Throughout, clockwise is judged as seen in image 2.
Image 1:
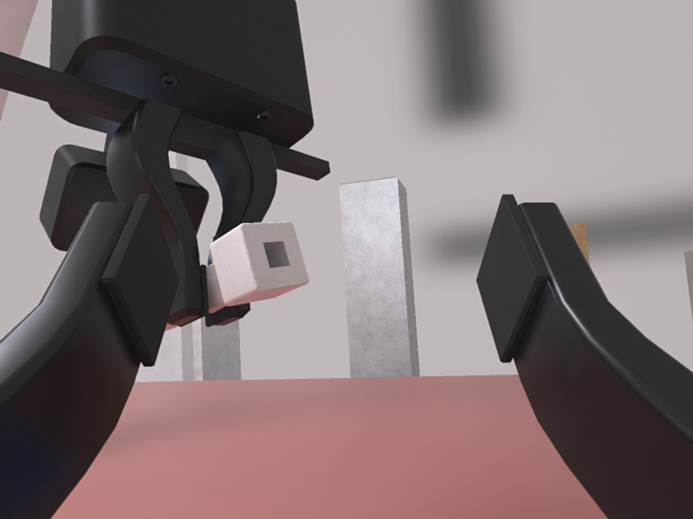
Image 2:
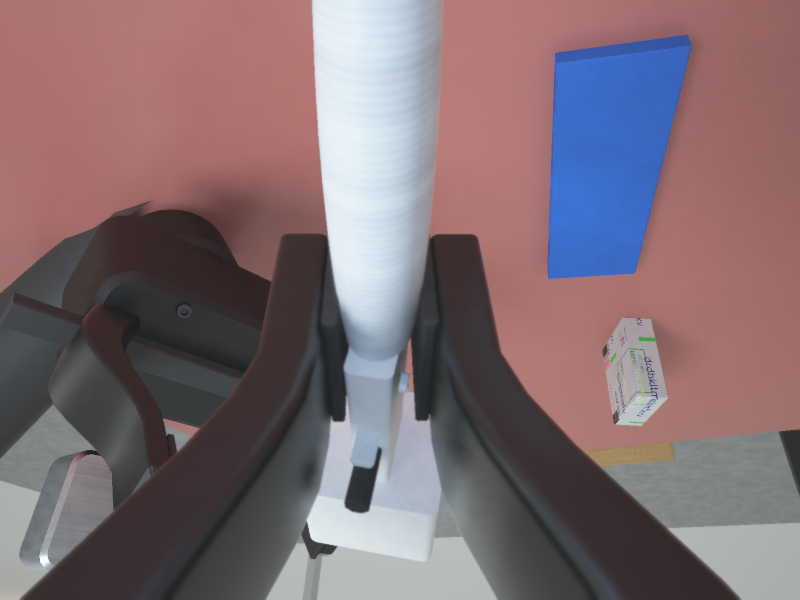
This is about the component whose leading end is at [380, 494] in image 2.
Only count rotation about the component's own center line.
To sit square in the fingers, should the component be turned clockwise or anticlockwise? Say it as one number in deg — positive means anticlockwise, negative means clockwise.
+11.4
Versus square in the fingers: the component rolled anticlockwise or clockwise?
clockwise
